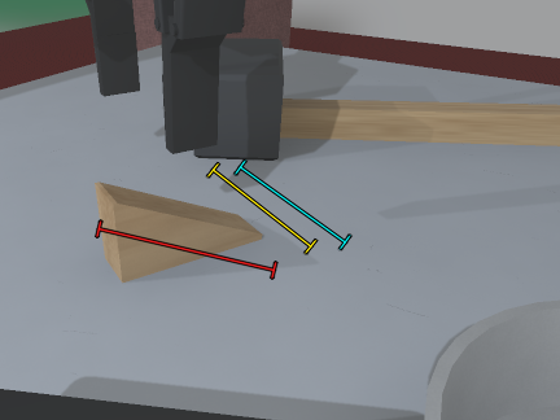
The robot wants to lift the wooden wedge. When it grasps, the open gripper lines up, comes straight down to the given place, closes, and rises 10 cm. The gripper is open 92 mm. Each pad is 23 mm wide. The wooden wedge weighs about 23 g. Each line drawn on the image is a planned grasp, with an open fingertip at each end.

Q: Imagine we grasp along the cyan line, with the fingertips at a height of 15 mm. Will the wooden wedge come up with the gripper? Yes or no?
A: No
